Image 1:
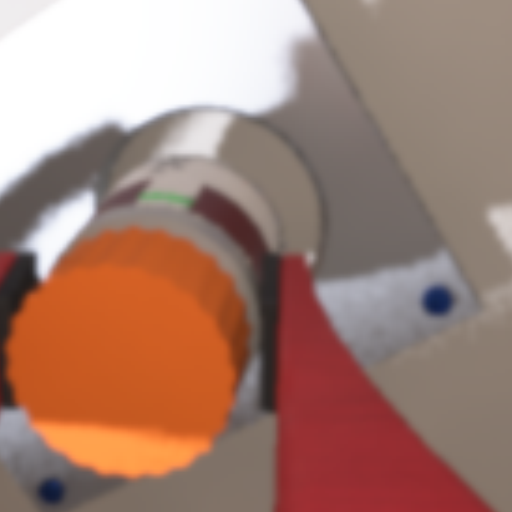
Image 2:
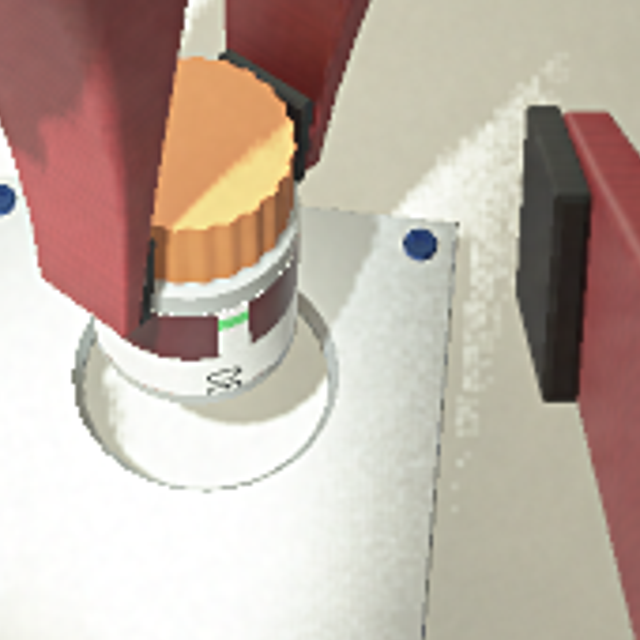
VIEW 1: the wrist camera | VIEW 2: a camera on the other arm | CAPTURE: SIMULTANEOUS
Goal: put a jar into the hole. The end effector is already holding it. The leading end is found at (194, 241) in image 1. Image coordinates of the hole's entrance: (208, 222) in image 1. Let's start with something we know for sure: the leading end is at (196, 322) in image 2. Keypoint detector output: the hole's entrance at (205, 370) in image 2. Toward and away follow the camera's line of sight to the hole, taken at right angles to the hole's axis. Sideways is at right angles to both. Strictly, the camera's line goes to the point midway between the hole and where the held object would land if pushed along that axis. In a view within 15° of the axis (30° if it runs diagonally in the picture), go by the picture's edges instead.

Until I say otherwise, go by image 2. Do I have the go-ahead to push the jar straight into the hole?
Yes. It's lined up and straight, so guide it straight in.
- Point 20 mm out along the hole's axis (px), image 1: (183, 269)
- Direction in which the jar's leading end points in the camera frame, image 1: [0.16, -0.36, 0.92]
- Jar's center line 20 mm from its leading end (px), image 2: (191, 243)
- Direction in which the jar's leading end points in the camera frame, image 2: [0.03, 0.61, 0.79]
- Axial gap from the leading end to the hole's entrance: 12.0 mm
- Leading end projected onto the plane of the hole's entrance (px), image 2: (198, 366)
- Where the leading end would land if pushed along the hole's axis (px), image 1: (208, 215)
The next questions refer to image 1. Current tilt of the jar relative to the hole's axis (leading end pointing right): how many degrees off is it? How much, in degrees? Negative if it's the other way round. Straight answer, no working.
0
